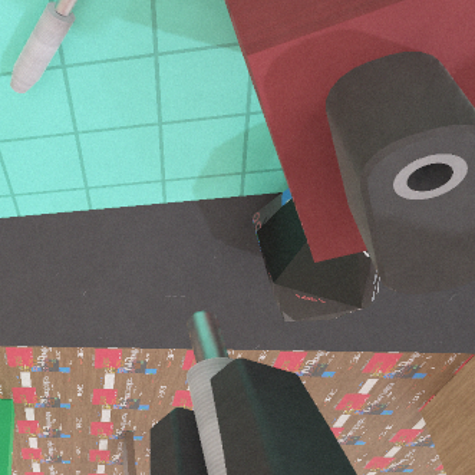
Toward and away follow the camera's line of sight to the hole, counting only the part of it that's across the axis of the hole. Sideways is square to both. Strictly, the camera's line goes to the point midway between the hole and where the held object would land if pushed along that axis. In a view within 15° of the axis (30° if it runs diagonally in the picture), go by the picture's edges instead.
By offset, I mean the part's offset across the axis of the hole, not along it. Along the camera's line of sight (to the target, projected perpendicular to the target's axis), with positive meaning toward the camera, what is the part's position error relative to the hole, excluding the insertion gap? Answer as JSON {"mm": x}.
{"mm": -12.6}

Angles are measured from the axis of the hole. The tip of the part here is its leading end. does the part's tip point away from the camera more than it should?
yes

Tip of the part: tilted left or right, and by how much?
Left by 5°

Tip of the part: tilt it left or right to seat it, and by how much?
Right by 5°

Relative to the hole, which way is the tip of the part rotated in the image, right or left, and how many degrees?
Left, 5 degrees

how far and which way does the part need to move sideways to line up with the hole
40.0 mm right
